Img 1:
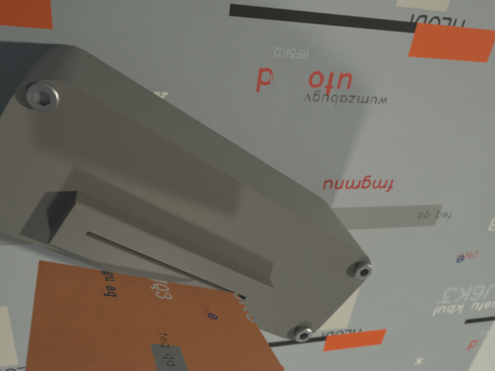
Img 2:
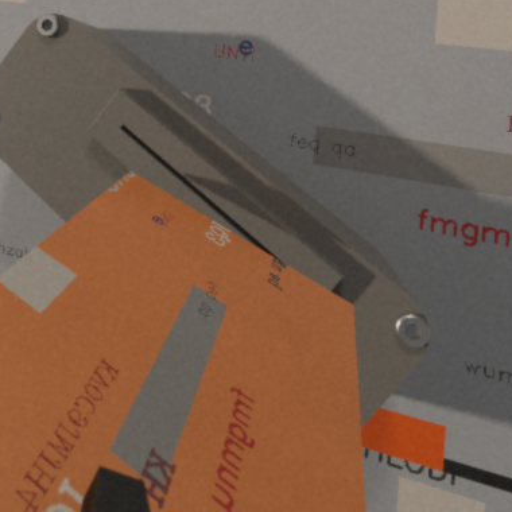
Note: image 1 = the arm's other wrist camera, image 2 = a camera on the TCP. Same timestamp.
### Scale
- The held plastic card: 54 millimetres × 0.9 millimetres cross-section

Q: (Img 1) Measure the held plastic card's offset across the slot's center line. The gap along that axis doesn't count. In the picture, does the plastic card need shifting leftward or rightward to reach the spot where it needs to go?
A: It needs shifting rightward.
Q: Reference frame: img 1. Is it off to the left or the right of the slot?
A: left
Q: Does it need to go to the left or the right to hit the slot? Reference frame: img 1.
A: right
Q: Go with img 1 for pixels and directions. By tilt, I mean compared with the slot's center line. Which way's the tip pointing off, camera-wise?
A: Away from the camera.
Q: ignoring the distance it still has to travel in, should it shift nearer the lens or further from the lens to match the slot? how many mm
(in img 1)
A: further from the lens, 6 mm
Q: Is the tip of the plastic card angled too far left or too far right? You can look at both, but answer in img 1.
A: Too far left
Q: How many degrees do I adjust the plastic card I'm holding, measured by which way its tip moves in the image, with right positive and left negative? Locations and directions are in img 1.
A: 6.9°
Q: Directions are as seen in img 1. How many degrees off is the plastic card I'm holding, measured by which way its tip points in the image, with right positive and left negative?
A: -6.9°
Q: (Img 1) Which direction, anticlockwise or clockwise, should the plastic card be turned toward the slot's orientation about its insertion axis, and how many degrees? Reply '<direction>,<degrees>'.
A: clockwise,11.8
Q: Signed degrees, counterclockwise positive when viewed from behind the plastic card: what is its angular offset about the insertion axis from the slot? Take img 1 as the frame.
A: +11.8
